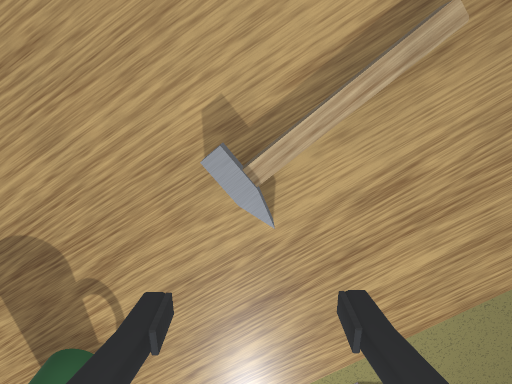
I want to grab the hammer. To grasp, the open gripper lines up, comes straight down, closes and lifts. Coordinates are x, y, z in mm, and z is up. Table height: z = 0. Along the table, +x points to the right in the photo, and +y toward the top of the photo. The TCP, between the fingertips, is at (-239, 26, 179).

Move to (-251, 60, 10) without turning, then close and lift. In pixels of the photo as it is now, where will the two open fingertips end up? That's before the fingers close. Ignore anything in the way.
(207, 148) and (275, 147)

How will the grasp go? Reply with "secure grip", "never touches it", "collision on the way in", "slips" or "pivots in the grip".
collision on the way in
